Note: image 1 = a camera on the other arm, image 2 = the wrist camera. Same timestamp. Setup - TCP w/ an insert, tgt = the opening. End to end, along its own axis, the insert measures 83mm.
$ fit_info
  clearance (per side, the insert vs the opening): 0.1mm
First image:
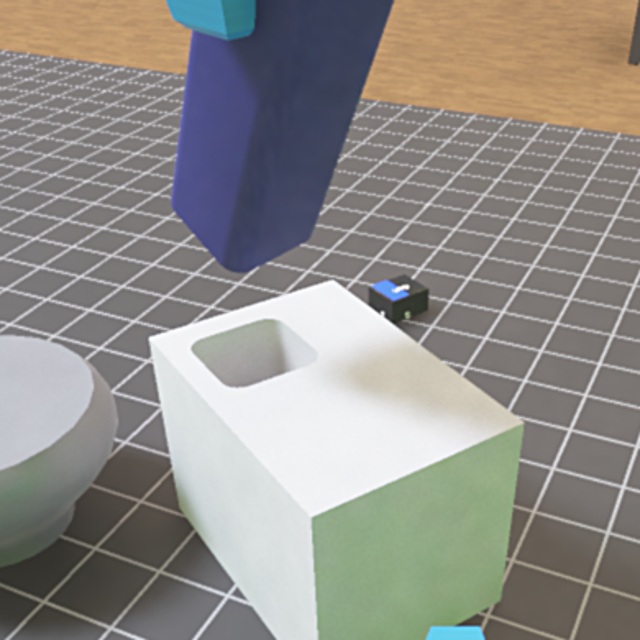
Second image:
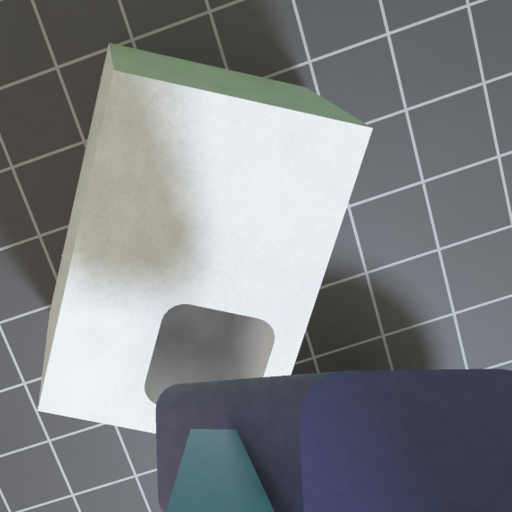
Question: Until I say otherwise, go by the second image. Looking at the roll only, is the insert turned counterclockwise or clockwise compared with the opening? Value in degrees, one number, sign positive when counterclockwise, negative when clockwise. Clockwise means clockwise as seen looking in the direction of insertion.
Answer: 12
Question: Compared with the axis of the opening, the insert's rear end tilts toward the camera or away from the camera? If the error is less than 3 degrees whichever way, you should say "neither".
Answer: toward
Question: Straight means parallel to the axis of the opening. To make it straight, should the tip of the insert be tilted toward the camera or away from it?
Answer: The tip should be tilted 27° toward the camera.
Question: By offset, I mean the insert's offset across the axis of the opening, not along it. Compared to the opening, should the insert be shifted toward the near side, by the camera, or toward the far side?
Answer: Toward the near side, 1 mm.
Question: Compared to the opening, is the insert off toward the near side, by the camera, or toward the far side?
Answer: Toward the far side, 1 mm.
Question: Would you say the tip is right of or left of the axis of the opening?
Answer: left
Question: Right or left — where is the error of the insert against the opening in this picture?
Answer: Left
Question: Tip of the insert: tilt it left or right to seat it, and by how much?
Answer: Right by 13°
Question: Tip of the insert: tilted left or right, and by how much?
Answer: Left by 13°
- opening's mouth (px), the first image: (254, 351)
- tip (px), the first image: (243, 215)
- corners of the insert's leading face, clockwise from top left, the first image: (161, 196), (252, 155), (322, 233), (233, 280)
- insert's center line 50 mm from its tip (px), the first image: (284, 40)
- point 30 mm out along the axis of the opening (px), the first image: (243, 244)
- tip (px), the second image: (224, 452)
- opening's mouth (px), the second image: (208, 363)
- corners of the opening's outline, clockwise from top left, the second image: (167, 299), (280, 323), (248, 423), (139, 401)
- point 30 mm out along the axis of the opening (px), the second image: (227, 429)
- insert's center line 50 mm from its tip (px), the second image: (315, 475)
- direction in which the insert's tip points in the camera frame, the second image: [-0.10, 0.17, 0.98]
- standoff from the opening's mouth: 36 mm
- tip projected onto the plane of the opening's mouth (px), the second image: (201, 367)
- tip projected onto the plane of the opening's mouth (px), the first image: (255, 347)
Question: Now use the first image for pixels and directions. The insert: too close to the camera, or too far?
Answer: Too far
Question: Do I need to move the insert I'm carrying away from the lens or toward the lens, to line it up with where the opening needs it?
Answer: I need to move it toward the lens.
